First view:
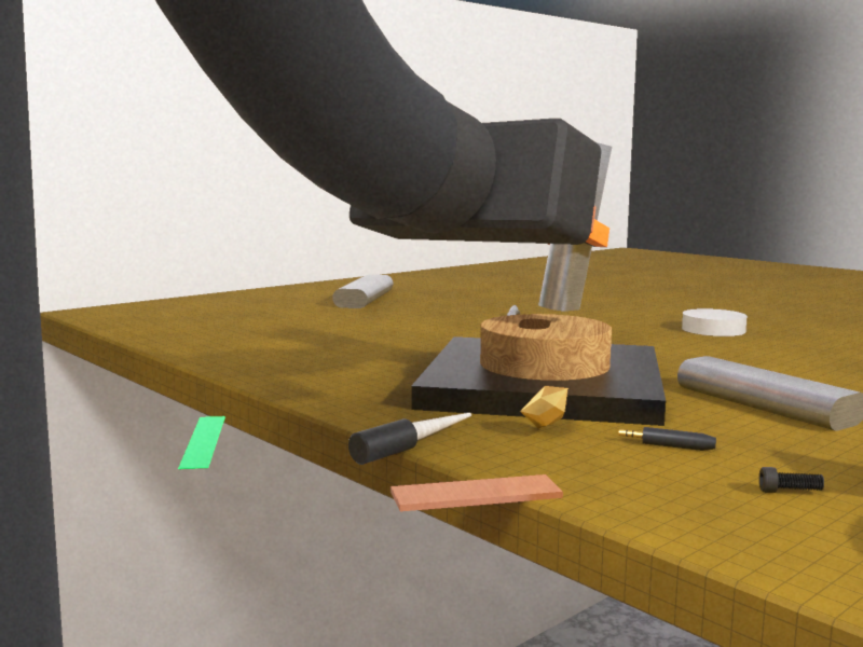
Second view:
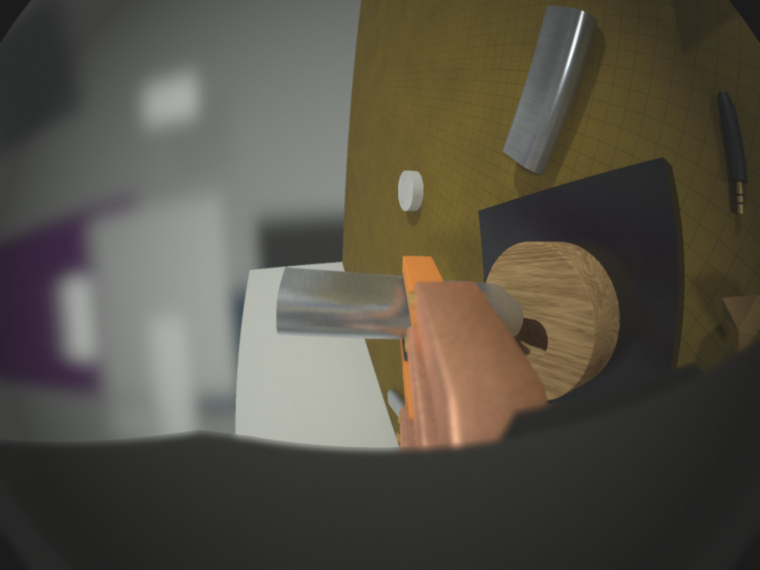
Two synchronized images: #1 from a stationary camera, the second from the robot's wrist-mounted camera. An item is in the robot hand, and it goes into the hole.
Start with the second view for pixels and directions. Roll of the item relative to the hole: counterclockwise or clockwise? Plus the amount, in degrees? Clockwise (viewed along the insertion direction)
25° clockwise

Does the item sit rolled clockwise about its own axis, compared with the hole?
yes

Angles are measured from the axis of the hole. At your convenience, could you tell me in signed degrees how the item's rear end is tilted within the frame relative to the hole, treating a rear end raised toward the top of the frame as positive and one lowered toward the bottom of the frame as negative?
+9°
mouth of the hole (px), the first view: x=534, y=323
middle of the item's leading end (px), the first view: x=559, y=307
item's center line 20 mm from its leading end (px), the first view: x=564, y=279
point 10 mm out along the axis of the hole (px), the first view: x=534, y=310
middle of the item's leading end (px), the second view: x=502, y=309
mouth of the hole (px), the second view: x=522, y=336
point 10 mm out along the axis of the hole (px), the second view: x=510, y=339
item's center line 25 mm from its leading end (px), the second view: x=465, y=308
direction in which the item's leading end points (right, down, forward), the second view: [0.97, 0.07, 0.24]
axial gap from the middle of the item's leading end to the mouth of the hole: 11.9 mm
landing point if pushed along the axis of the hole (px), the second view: x=516, y=306
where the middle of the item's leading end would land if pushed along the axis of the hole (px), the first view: x=558, y=323

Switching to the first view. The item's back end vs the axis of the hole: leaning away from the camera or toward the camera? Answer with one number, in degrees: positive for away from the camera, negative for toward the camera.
1
